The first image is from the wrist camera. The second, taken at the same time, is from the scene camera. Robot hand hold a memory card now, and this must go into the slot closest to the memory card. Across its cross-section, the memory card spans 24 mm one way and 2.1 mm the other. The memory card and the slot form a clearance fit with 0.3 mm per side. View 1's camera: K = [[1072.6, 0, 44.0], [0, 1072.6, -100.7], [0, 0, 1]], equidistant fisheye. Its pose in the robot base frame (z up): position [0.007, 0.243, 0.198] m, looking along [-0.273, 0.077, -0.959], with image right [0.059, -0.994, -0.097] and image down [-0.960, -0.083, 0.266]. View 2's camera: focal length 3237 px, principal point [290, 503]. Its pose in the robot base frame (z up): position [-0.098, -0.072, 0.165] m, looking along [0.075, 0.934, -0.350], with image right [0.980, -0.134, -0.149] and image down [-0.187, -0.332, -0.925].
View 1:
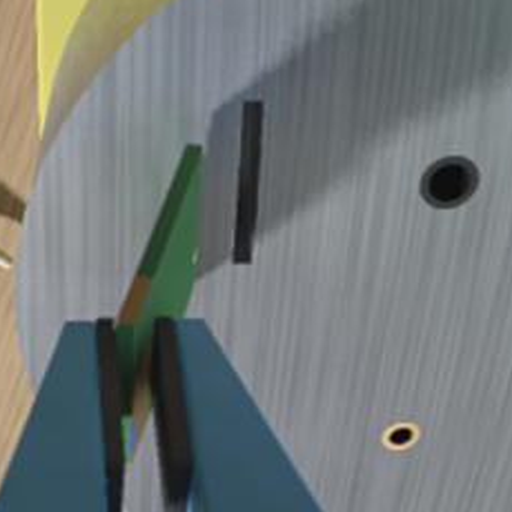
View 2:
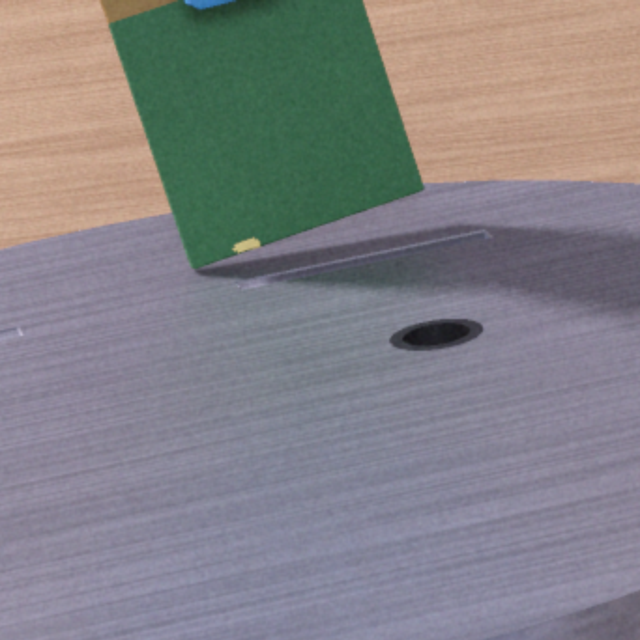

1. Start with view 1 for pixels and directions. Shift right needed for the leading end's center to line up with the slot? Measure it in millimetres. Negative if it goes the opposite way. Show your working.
Leading end at [190, 217], slot at [248, 186]
Gap along the axis ≈ 1.9 mm
Pushed straight in, it lands at [190, 209]
Its miss has a component of 59.4 px left
Scale that way ≈ 7.68 px/mm
Offset = 59.4 / 7.68 = 7.7 mm
Answer: 7.7
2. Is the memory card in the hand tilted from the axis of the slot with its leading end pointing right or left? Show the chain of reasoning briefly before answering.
Leading end at [190, 217]
30 mm back along its center line: [129, 385]
If it were straight, that would be at [196, 366]
The difference has a component of 70.5 px left
At about 9.37 px/mm, that's 70.5 / 9.37 = 7.5 mm
Its tail end leans asin(7.5 / 30) = 14° that way, so its leading end points right
Answer: right
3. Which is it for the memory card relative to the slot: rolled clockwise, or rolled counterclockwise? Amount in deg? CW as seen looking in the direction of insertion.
1 degree clockwise
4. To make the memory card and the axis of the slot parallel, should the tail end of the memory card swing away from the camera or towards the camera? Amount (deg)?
6 degrees towards
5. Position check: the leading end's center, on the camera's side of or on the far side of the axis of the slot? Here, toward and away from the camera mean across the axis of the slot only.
far side
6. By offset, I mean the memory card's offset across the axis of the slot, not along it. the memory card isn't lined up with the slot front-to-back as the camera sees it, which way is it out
back, away from the camera
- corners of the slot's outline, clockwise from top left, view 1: [242, 101], [264, 101], [252, 264], [232, 264]
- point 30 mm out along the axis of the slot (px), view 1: [267, 329]
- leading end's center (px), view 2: [308, 229]
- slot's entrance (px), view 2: [364, 259]
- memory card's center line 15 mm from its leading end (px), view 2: [259, 82]
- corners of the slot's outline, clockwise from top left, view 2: [236, 281], [483, 230], [491, 237], [242, 289]
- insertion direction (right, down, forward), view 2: [0.15, 0.92, 0.35]
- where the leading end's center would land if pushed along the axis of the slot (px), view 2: [311, 248]
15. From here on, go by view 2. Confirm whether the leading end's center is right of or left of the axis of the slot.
left
